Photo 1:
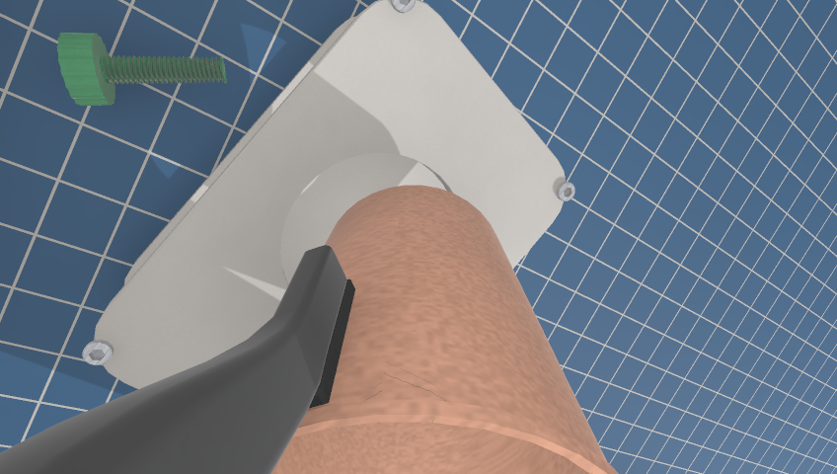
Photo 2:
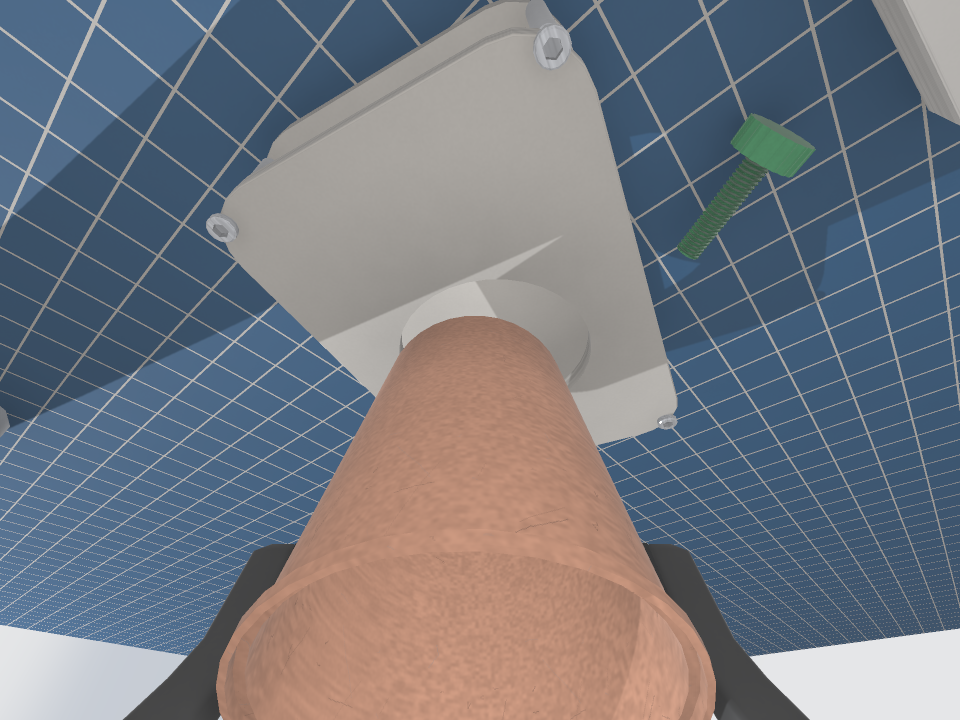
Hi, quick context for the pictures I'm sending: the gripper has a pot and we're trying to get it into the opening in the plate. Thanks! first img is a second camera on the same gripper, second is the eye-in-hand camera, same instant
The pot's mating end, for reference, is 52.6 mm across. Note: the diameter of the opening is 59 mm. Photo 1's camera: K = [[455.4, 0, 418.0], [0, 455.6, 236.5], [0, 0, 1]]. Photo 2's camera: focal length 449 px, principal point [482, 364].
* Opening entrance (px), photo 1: [378, 248]
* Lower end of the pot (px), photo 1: [413, 269]
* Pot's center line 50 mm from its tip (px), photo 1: [410, 394]
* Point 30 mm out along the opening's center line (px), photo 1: [410, 285]
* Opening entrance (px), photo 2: [495, 357]
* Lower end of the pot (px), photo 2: [475, 398]
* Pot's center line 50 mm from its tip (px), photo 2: [472, 522]
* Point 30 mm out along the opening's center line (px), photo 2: [497, 438]
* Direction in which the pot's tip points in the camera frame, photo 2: [0.00, -0.43, 0.90]
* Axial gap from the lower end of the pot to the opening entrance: 12.0 mm
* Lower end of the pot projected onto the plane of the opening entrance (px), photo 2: [476, 369]
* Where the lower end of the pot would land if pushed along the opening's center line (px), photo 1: [400, 256]
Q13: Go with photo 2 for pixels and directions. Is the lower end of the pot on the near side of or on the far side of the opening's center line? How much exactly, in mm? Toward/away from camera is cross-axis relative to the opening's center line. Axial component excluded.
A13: Far side, 5.4 mm
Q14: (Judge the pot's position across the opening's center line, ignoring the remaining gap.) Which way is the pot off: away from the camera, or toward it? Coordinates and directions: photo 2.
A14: away
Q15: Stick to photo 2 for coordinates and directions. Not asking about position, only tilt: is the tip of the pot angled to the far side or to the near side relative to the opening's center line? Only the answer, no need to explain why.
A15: Far side
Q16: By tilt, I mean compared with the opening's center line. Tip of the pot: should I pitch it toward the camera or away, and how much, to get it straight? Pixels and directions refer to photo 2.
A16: Toward, 21°
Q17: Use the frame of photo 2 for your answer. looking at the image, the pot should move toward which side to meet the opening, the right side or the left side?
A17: the right side
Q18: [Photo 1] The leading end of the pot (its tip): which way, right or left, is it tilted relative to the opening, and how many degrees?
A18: Right, 20°
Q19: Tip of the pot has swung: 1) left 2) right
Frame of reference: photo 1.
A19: 2
